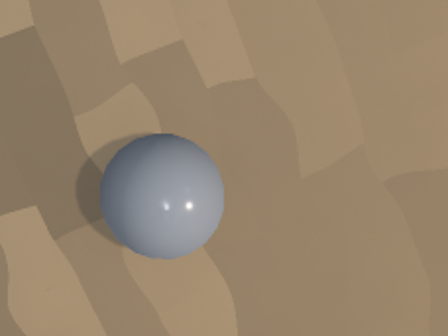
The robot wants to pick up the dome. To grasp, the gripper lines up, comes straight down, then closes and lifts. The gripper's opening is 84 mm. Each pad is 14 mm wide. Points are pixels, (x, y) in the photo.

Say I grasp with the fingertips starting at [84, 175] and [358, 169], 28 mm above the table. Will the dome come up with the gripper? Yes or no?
No
